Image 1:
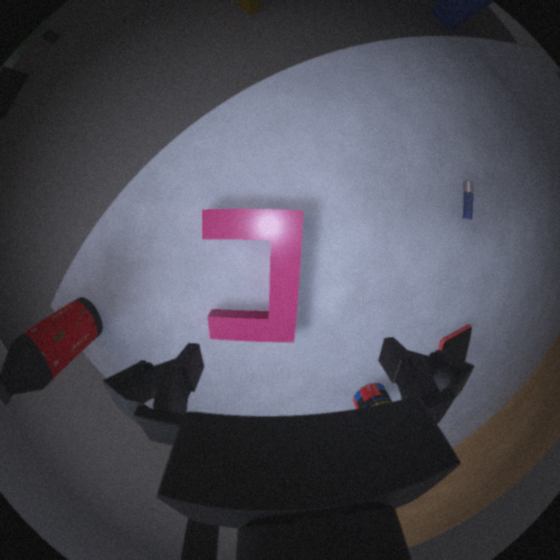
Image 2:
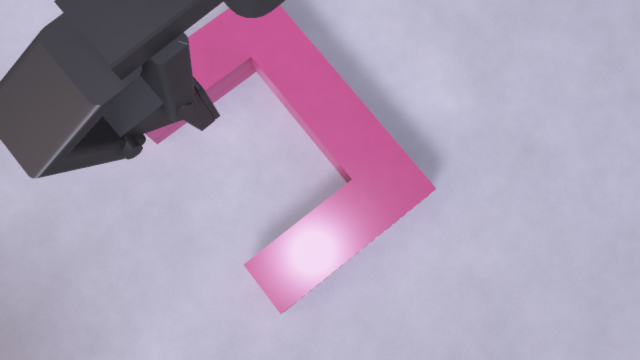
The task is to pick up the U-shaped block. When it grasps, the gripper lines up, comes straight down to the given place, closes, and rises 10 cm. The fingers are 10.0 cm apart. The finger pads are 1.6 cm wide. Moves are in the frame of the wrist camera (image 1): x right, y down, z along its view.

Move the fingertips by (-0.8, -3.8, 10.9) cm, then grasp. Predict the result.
It's held firmly, and lifts cleanly.

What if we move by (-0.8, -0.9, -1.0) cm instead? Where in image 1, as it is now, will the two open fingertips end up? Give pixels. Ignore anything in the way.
(180, 344) and (377, 340)

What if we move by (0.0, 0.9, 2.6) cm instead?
(216, 355) and (363, 350)

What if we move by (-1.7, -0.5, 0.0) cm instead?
(174, 343) and (354, 342)

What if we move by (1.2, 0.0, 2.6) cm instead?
(232, 343) and (379, 337)

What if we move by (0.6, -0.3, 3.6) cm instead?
(227, 334) and (367, 329)

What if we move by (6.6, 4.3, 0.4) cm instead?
(319, 417) and (445, 390)

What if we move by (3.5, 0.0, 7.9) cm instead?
(271, 326) and (377, 321)

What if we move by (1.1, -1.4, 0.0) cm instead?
(219, 332) and (398, 325)
